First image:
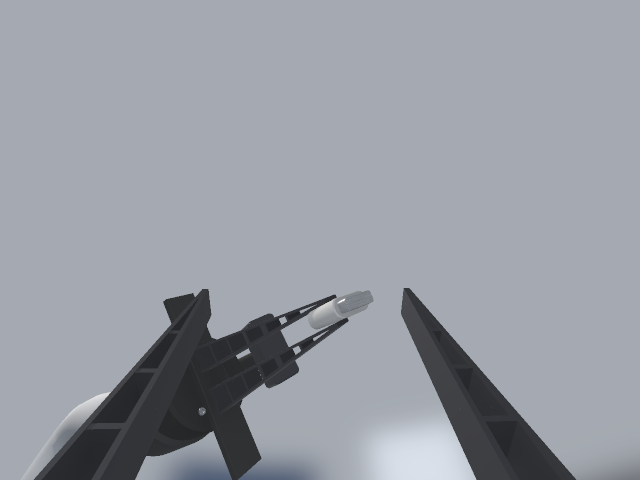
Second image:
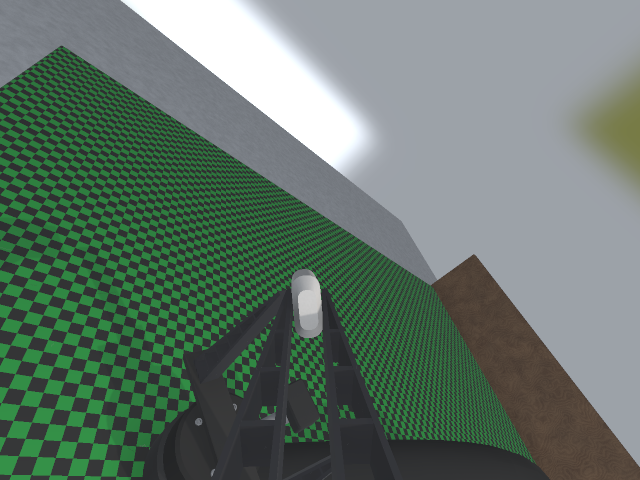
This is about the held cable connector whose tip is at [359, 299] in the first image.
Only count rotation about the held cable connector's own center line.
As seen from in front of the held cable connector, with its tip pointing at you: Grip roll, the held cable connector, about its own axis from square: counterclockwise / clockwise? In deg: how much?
Clockwise, 5°

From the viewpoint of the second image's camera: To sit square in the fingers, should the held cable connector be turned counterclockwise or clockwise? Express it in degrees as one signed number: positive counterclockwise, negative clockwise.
-5

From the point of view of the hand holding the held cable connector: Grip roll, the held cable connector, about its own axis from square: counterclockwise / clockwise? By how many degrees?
Counterclockwise, 5°
